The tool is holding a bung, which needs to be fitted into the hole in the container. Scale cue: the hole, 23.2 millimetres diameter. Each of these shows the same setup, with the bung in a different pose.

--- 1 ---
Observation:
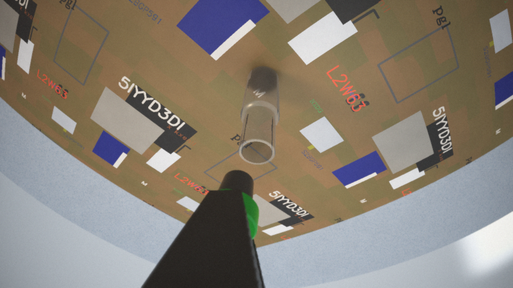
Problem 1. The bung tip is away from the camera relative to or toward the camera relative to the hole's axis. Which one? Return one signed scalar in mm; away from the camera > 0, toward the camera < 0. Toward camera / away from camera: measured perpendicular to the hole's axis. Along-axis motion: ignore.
-0.9
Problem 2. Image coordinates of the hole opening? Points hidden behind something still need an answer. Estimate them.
(256, 152)

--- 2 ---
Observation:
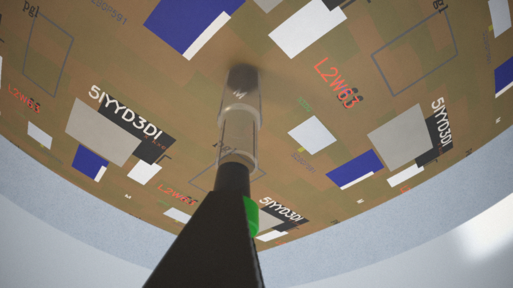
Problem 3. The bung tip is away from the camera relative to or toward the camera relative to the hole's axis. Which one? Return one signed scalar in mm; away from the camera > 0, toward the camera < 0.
3.6
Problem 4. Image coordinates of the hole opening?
(236, 165)

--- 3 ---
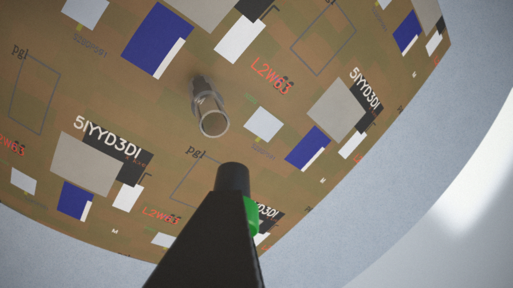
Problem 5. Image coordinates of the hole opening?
(214, 124)

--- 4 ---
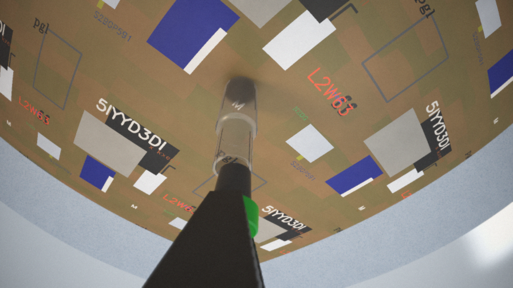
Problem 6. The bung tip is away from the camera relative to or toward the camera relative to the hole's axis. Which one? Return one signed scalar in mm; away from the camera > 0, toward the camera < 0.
-5.9
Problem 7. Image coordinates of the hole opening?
(232, 169)

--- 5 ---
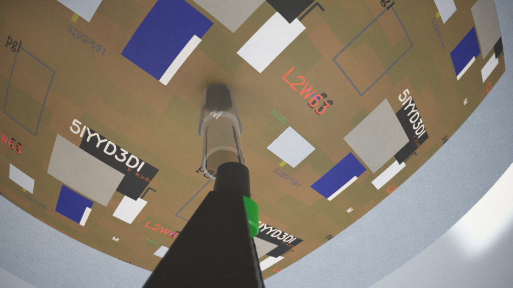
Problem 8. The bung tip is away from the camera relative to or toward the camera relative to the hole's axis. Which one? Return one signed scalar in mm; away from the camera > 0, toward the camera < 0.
3.2
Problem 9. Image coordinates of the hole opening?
(223, 164)
